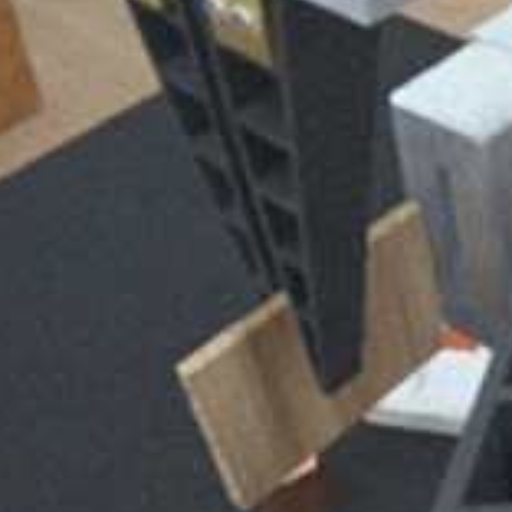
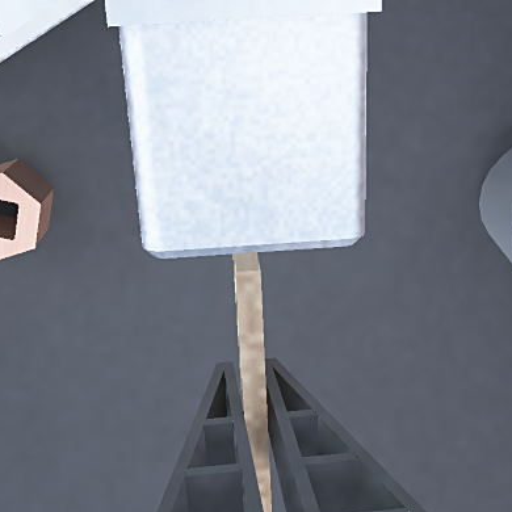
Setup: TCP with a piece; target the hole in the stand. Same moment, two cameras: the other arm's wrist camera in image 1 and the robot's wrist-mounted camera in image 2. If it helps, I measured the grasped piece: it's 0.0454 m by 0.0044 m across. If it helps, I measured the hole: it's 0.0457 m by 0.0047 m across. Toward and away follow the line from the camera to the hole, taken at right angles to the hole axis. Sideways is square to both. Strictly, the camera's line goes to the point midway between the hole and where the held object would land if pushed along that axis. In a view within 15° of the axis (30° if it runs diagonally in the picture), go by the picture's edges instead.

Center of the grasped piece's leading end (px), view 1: (429, 276)
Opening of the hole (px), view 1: (453, 238)
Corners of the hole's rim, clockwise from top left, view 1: (434, 160), (448, 167), (471, 309), (458, 301)
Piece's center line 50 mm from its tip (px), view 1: (280, 391)
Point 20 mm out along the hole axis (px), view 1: (397, 281)
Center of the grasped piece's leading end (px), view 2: (243, 234)
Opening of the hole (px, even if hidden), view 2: (247, 196)
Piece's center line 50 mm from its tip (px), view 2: (254, 448)
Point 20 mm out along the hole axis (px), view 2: (252, 296)
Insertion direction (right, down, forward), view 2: [-0.05, -0.92, -0.39]
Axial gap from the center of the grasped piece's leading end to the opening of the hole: 9 mm
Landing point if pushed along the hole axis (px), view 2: (240, 189)
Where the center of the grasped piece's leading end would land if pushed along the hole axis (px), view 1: (454, 256)
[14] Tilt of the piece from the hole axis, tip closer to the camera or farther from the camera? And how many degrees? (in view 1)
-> 0.0 deg
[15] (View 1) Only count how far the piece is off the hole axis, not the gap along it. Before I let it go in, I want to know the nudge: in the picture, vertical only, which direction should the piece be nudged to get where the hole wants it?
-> Up
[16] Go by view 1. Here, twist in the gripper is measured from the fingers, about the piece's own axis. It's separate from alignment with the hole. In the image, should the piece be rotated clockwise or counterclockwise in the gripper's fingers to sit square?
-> clockwise
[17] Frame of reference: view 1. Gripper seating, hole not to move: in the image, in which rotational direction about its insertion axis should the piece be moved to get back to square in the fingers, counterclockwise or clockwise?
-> Clockwise
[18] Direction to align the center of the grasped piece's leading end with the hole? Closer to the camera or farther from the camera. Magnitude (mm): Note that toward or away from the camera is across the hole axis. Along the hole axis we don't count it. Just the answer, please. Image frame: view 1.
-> Closer, 5 mm
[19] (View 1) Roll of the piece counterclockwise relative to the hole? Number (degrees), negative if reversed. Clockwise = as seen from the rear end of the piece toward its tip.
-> 1.3
